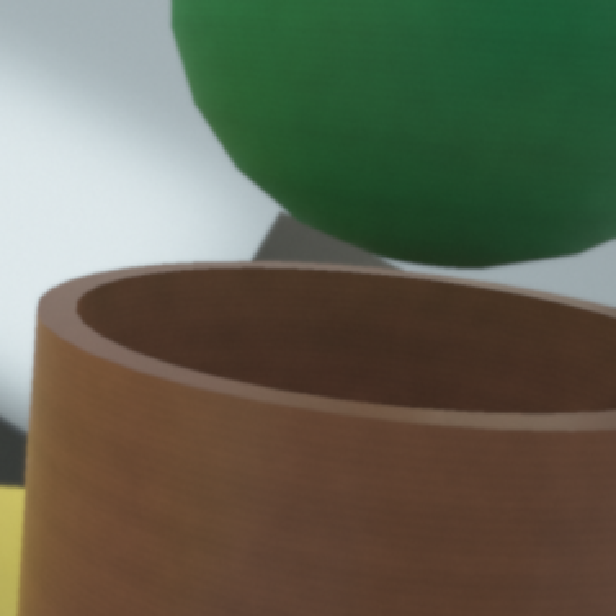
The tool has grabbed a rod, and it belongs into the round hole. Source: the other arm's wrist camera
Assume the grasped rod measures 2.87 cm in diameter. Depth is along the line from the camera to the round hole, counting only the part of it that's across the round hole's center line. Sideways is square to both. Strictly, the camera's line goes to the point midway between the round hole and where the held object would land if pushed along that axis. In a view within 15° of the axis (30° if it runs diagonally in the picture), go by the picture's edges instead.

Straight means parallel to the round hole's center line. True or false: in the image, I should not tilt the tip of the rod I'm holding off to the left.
True
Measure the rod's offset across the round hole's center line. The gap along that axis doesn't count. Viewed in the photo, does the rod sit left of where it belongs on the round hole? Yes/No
No
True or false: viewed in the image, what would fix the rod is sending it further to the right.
False
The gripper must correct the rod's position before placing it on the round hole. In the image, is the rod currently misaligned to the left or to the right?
To the right
